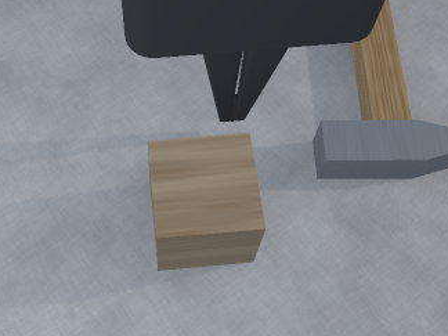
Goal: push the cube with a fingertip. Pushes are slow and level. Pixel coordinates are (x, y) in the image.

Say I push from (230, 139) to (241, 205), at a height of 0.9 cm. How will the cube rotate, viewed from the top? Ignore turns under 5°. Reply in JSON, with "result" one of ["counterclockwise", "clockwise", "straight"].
{"result": "clockwise"}
